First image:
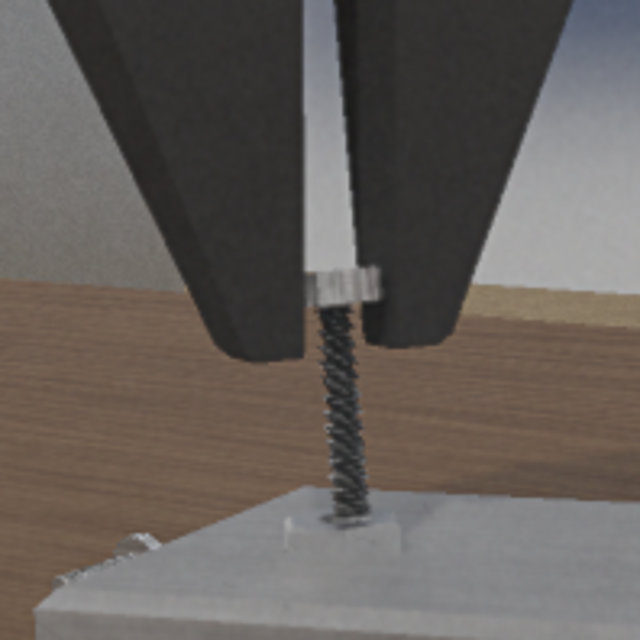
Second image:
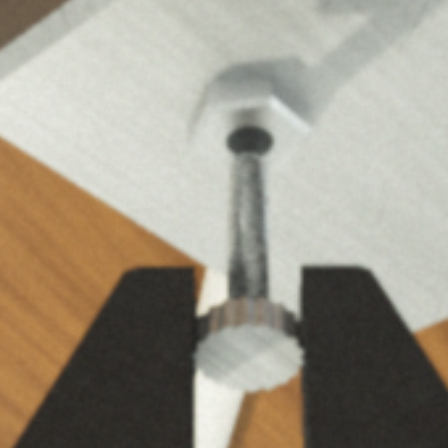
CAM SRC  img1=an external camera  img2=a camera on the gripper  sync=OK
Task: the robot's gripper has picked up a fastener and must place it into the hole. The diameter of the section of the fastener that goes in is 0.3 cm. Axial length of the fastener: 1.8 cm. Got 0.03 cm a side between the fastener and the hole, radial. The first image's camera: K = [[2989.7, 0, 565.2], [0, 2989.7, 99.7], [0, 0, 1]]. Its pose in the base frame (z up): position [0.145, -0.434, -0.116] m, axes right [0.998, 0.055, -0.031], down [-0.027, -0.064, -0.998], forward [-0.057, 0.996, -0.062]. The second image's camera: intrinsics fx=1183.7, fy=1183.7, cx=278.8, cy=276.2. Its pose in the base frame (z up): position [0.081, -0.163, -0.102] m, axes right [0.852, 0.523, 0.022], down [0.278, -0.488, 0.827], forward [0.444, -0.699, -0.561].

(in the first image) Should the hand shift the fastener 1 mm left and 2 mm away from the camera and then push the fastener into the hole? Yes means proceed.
No. Swing the fastener's rear end 3° right and 6° toward the camera, pivoting on its leading end. Then make that move, and guide it straight in.
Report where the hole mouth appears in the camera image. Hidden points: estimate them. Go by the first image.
(341, 518)
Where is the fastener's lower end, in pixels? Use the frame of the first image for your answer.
(352, 519)
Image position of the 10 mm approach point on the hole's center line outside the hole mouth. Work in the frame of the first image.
(336, 382)
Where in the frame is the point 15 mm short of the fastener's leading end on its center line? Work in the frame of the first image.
(334, 312)
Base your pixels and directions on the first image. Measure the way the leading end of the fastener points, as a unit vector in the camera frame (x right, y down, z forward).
[0.09, 1.00, -0.04]
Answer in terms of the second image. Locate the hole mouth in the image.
(249, 142)
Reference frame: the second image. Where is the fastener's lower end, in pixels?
(248, 166)
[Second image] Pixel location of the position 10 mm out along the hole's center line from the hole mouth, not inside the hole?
(251, 253)
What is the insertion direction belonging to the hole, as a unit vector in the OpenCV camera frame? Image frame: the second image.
[-0.02, -0.83, 0.56]
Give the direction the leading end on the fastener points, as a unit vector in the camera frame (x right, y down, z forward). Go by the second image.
[-0.02, -0.76, 0.65]
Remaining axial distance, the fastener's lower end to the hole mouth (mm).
0 mm
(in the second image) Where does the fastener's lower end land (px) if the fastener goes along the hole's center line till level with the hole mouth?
(248, 163)
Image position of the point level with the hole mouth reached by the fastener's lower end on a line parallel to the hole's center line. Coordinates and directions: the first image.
(352, 523)
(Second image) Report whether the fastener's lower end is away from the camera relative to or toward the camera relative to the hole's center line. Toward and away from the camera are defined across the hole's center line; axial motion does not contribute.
away
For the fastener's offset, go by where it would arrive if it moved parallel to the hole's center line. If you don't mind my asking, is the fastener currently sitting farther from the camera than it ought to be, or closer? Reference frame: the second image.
farther
